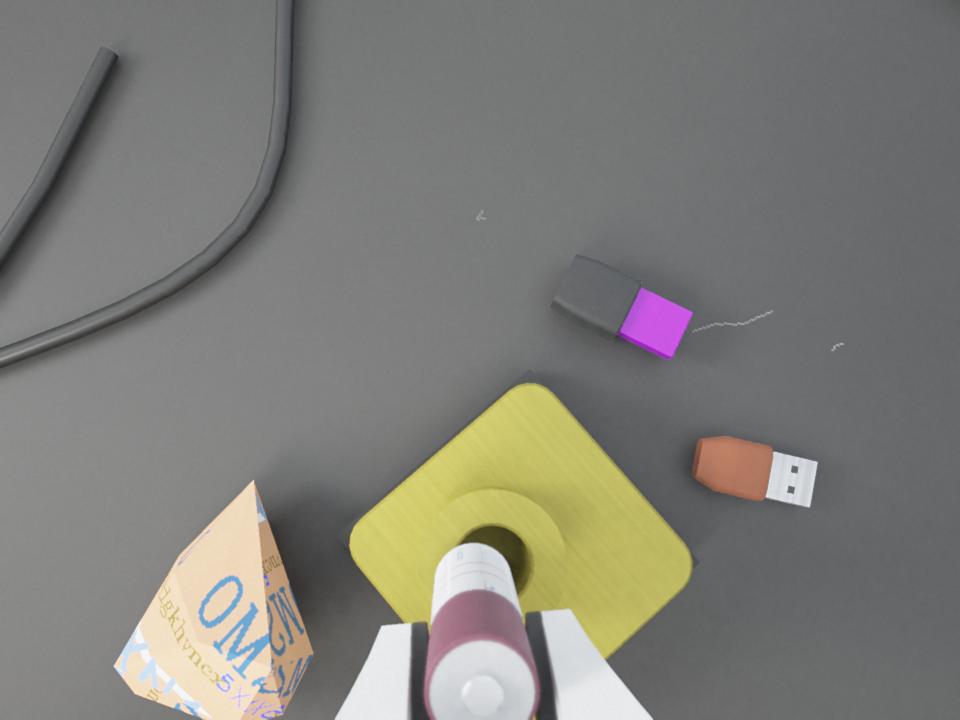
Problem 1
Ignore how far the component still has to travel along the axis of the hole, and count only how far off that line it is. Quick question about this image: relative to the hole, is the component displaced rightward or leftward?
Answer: It's displaced leftward.

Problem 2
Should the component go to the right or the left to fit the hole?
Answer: It should go to the right.

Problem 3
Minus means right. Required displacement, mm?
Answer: -4 mm

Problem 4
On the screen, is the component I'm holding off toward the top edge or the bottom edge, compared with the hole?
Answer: bottom

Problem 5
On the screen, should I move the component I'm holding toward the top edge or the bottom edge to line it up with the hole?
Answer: top

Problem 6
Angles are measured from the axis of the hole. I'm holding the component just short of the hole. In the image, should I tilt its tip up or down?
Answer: Down
